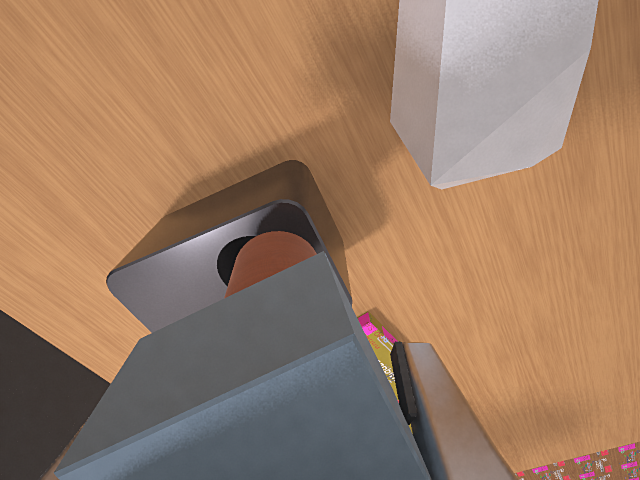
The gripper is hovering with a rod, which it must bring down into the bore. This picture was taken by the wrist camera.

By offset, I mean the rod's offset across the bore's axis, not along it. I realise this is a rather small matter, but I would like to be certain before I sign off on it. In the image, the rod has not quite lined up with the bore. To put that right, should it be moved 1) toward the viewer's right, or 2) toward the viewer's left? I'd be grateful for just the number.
2

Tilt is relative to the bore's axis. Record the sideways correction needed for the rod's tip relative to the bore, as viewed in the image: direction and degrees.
Right, 4°

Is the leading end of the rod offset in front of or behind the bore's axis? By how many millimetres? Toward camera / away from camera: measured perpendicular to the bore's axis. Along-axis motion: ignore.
in front, 10.0 mm

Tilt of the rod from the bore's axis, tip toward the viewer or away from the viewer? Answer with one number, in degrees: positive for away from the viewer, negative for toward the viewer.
11

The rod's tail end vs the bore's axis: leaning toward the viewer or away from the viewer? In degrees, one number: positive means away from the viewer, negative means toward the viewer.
-11
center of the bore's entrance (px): (255, 269)
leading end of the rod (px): (278, 271)
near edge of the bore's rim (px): (262, 237)
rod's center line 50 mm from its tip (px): (278, 381)
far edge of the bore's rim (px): (249, 297)
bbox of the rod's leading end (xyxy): [234, 231, 320, 308]
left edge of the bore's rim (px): (216, 261)
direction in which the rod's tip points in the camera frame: [-0.13, -0.35, 0.93]
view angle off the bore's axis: 37°
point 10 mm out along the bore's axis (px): (251, 285)
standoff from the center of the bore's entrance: 12.0 mm
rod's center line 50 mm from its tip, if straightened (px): (253, 411)
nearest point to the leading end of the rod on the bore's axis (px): (250, 288)
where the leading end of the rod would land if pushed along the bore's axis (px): (281, 253)
